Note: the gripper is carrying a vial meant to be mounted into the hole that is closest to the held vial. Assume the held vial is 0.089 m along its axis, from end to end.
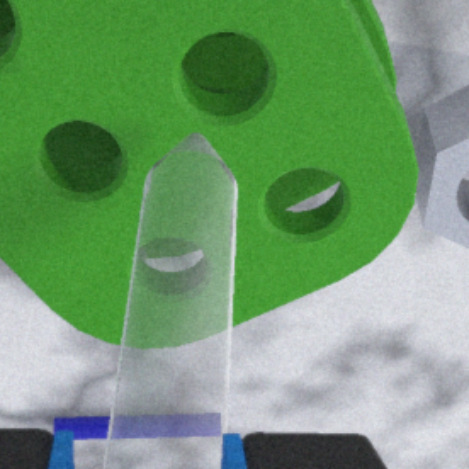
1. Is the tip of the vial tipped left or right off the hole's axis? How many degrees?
Right, 2.9°

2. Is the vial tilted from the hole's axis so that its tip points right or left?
Right

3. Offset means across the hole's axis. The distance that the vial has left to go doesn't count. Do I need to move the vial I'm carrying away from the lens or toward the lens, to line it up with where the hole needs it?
I need to move it toward the lens.

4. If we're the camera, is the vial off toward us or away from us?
away from us

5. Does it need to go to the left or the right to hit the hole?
right

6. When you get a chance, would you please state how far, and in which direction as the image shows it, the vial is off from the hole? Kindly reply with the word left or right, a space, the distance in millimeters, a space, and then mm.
left 3.4 mm

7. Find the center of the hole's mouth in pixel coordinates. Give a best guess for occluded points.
(224, 79)

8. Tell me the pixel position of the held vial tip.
(195, 142)

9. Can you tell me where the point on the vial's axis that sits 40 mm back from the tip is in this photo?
(170, 405)

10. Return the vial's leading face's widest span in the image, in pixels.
22 px

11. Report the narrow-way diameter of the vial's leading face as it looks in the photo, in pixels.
19 px

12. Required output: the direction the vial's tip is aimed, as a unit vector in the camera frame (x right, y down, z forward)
[0.08, -0.79, 0.61]

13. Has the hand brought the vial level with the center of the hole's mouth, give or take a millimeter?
No

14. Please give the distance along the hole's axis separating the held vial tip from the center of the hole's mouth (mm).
10.1 mm

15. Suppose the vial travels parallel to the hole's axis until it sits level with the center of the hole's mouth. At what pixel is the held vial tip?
(195, 94)

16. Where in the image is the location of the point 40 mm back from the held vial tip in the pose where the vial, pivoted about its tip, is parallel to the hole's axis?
(193, 404)
